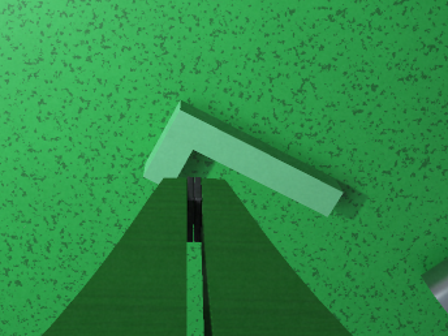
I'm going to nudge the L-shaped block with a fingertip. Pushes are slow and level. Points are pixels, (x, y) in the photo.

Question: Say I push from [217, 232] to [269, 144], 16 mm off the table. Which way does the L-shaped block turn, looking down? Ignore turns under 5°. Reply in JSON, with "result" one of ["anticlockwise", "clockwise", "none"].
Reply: {"result": "anticlockwise"}
